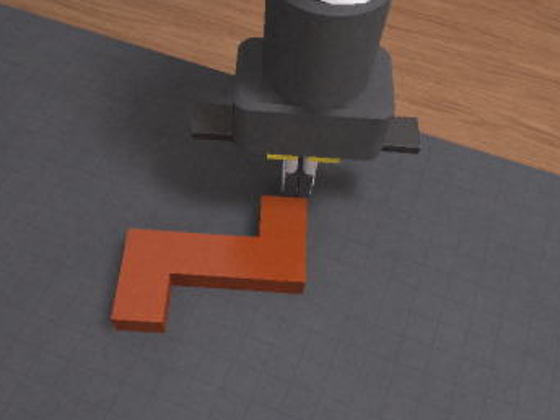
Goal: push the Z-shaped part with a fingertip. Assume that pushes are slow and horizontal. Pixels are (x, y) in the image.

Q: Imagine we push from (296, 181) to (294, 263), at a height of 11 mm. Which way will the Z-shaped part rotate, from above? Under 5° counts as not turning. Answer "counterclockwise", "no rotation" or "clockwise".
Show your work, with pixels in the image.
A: In the image, it goes mostly down.
The center of mass is at (215, 261).
The push's line passes right of the center of mass.
Pushing down, right of the center of mass, turns it clockwise.
Answer: clockwise
